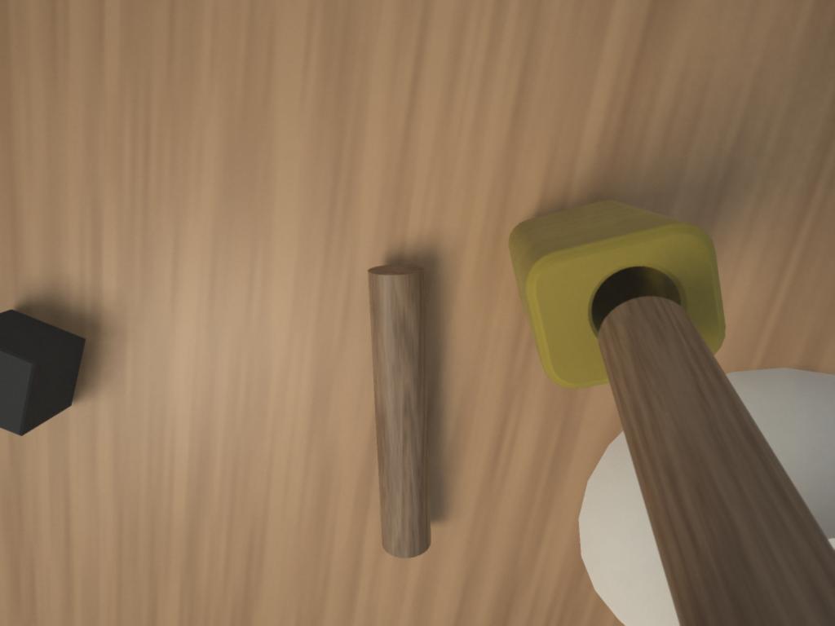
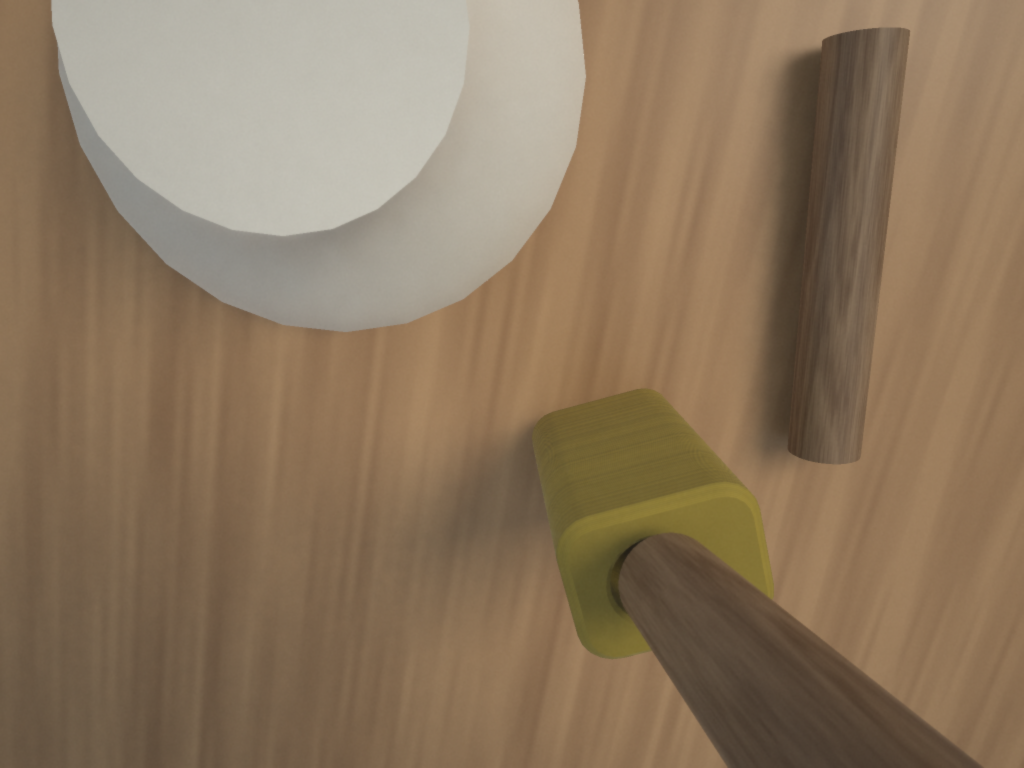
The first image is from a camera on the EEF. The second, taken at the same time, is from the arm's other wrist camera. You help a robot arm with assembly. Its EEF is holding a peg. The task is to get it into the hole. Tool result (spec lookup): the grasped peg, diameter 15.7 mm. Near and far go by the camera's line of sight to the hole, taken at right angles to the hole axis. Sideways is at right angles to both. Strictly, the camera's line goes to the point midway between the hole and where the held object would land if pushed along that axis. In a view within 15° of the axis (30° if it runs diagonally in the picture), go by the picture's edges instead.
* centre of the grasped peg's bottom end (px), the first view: [644, 336]
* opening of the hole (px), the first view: [637, 309]
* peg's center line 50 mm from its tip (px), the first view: [761, 599]
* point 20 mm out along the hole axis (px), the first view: [674, 345]
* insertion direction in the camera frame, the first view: [0.10, -0.27, 0.96]
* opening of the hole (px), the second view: [659, 582]
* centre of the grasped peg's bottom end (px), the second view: [668, 582]
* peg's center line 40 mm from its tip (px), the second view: [798, 725]
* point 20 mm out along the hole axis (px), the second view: [696, 663]
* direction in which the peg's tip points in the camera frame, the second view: [-0.08, -0.05, 1.00]
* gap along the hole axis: 5.5 mm
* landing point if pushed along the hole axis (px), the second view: [659, 564]
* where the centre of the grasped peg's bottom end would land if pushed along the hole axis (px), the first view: [635, 327]
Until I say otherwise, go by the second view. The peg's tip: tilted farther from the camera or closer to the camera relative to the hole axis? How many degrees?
farther, 10°
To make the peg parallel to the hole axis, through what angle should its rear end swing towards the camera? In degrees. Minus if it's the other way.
-10
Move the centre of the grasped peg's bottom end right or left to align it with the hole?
left
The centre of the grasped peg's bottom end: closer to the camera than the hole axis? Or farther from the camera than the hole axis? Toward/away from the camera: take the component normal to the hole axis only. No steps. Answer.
closer
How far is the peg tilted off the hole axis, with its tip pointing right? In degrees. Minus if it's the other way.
-7
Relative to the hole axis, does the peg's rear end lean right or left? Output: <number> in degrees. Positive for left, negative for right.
-7
